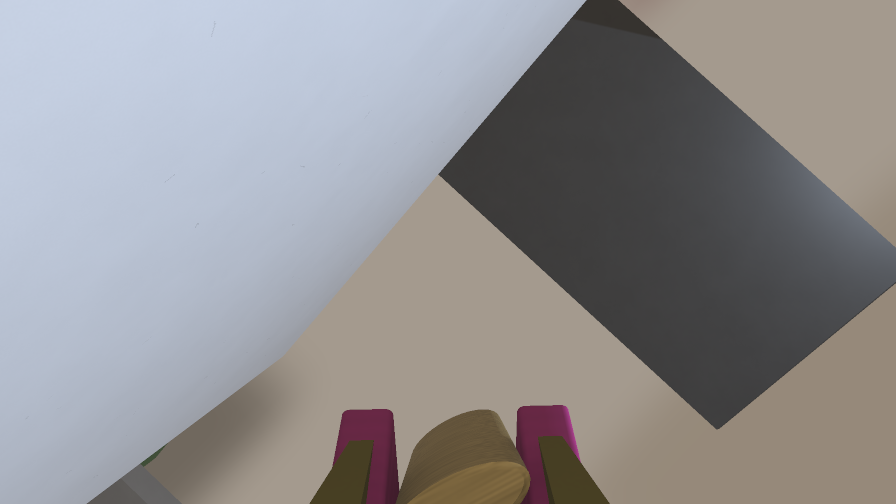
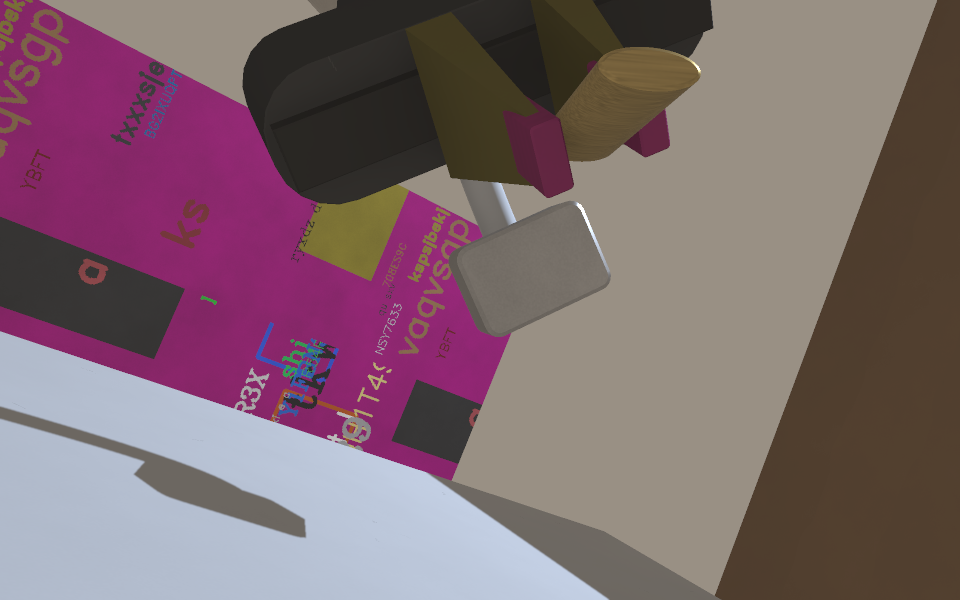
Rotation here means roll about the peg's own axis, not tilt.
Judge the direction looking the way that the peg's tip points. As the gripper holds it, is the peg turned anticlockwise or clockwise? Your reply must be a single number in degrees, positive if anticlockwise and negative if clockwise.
26

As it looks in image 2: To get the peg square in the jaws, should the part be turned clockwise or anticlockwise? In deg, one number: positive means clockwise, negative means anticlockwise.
-26
